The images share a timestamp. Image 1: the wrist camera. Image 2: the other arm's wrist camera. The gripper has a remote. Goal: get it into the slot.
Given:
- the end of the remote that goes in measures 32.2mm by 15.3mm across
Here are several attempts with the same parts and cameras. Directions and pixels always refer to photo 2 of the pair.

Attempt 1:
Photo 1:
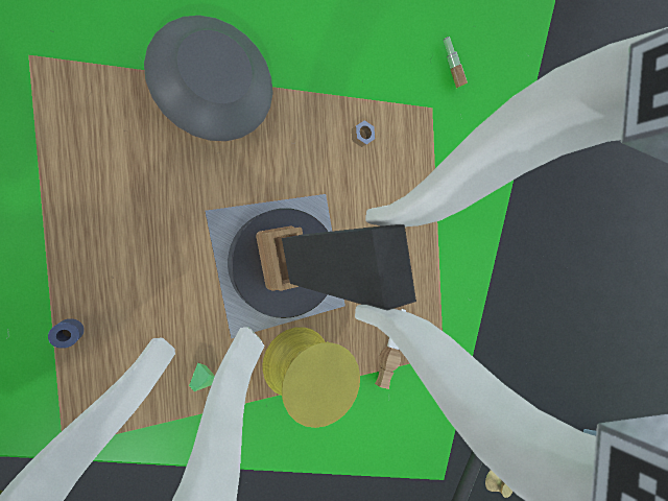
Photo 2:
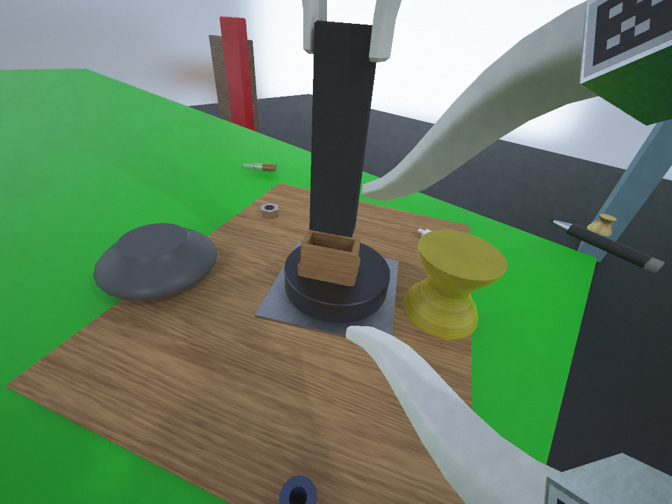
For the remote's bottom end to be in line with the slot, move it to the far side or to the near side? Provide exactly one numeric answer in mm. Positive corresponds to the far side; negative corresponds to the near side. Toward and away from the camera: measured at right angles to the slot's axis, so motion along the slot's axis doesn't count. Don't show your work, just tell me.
-0.7

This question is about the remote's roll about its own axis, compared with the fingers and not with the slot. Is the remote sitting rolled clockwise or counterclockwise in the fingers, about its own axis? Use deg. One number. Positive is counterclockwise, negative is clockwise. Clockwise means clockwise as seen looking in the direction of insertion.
18

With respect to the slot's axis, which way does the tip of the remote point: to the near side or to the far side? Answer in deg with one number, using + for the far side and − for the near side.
0

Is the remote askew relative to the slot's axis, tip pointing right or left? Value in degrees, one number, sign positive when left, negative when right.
0

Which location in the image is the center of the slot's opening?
(331, 241)

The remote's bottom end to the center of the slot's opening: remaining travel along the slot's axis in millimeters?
10.2 mm

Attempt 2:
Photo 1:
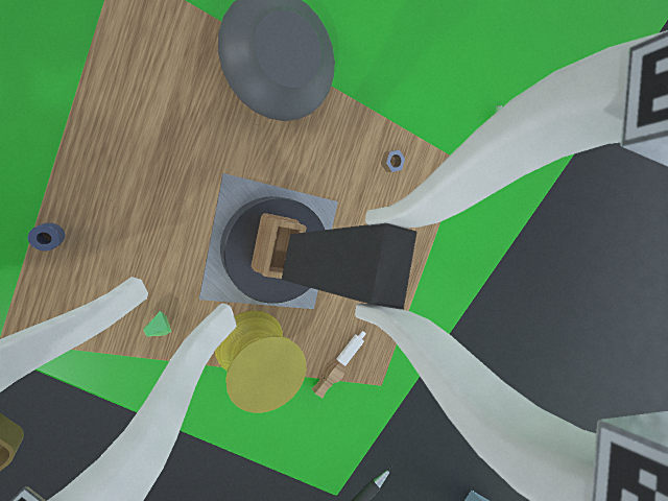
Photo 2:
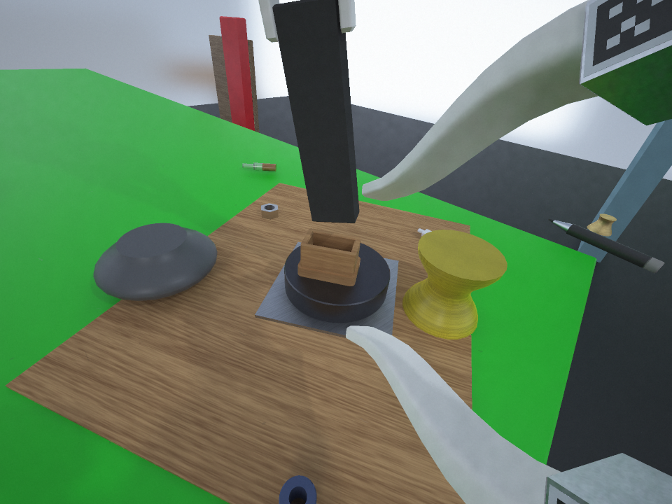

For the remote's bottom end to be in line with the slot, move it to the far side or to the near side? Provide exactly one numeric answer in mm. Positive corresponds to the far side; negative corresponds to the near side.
-1.3

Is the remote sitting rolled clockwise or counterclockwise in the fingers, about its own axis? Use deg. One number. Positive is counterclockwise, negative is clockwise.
-5

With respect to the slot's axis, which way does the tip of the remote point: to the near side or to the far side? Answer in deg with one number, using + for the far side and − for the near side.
2

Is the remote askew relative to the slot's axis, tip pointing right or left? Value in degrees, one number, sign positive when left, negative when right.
-11

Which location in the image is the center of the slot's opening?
(331, 241)

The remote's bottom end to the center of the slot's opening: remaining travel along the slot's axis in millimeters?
20.1 mm
